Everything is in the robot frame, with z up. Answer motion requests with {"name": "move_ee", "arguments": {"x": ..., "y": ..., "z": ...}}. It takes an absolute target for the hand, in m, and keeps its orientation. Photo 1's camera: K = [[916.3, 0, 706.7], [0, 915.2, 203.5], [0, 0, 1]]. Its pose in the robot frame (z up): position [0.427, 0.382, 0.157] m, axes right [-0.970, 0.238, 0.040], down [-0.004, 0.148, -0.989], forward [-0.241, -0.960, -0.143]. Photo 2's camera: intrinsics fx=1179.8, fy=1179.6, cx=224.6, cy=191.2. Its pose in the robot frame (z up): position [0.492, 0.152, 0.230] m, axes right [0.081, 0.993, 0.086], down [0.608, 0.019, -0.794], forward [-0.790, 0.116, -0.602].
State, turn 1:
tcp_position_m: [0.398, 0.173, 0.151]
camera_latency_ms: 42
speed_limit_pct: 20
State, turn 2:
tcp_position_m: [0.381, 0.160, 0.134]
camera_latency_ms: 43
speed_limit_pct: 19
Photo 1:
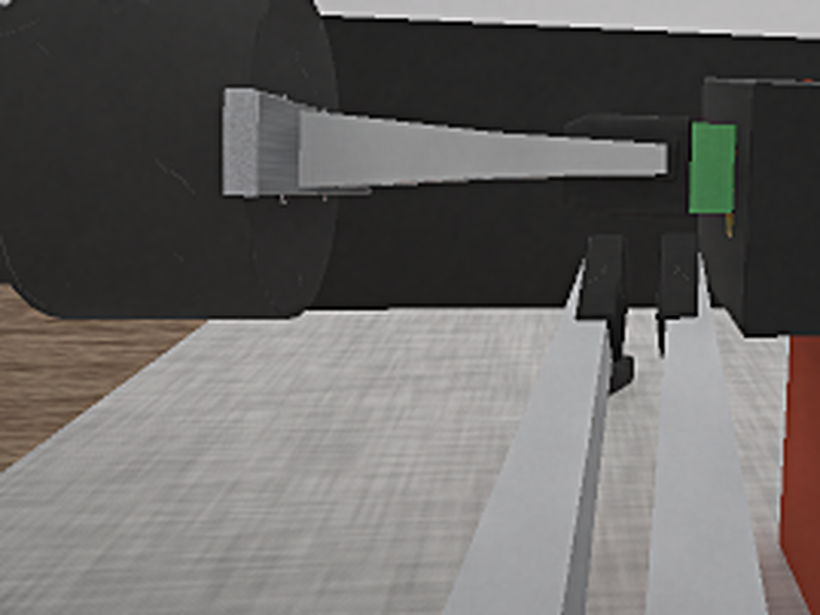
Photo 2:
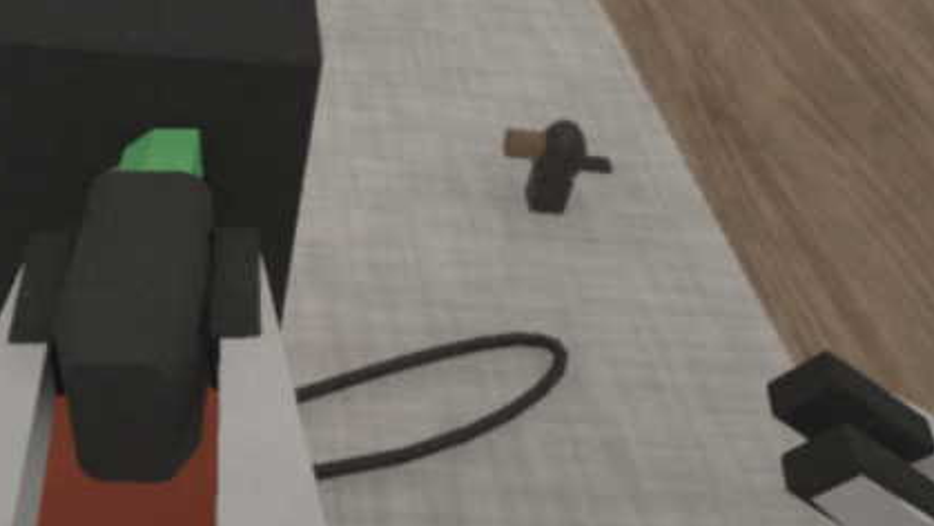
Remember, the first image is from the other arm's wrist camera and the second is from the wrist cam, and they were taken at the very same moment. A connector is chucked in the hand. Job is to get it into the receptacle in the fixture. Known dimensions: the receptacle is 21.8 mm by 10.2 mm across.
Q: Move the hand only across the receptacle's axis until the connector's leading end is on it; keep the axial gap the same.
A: {"name": "move_ee", "arguments": {"x": 0.381, "y": 0.155, "z": 0.128}}
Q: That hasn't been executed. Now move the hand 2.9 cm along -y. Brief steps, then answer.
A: Now at [0.381, 0.160, 0.134]
Move by [0.000, -0.029, 0.000]
x: 0.381 + 0.000 = 0.381
y: 0.160 - 0.029 = 0.131
z: 0.134 + 0.000 = 0.134
Answer: {"name": "move_ee", "arguments": {"x": 0.381, "y": 0.131, "z": 0.134}}
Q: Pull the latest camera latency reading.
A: 43 ms
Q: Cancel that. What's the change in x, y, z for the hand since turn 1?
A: [-0.017, -0.013, -0.017]
